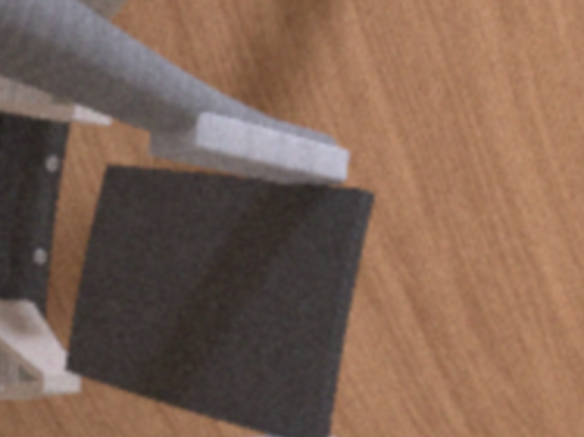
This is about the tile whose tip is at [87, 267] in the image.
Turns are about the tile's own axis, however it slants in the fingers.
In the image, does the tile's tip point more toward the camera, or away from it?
Away
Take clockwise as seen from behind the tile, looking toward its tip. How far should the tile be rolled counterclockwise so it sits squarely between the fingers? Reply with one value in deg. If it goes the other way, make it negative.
8
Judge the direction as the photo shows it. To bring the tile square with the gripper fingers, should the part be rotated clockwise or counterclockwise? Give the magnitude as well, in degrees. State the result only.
8° counterclockwise
